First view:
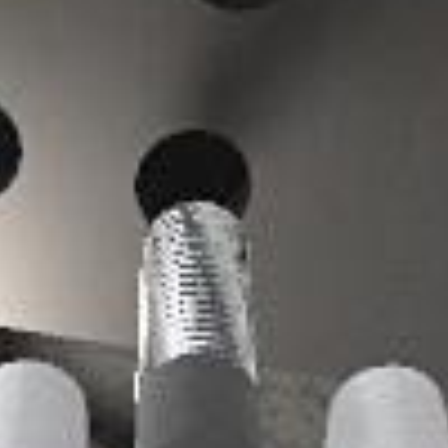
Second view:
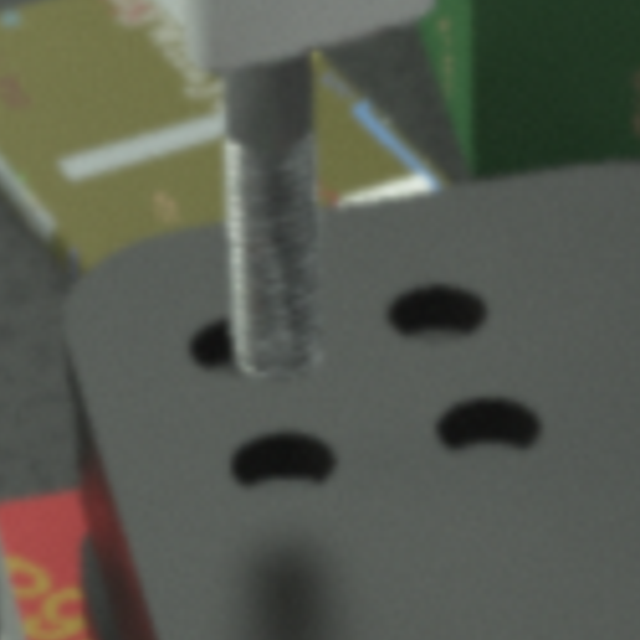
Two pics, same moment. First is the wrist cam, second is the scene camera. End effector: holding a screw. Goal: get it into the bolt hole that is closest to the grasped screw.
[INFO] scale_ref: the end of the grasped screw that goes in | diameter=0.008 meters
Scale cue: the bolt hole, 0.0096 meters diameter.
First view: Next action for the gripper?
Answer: It's lined up and straight, so push it straight in.
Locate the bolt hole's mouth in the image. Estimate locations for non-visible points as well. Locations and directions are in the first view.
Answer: (193, 187)
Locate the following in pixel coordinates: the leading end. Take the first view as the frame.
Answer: (195, 247)
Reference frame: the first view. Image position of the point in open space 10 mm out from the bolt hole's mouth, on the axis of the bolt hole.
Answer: (194, 239)
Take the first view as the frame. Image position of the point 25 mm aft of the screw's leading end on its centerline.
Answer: (199, 422)
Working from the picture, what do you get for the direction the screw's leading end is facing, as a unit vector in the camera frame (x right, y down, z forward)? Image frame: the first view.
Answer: [0.02, -0.62, 0.79]
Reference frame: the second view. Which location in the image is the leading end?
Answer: (279, 355)
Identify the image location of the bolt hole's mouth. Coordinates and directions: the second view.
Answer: (283, 463)
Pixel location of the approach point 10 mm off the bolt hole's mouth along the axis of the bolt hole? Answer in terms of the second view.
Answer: (279, 368)
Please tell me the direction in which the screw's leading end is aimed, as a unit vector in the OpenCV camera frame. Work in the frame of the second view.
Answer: [0.01, 0.91, 0.42]
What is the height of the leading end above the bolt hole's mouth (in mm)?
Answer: 11.4 mm
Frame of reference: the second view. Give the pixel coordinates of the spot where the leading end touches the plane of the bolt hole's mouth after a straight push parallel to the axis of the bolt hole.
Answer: (283, 463)
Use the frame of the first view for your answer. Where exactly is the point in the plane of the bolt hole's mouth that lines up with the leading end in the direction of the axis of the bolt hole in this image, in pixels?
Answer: (194, 187)
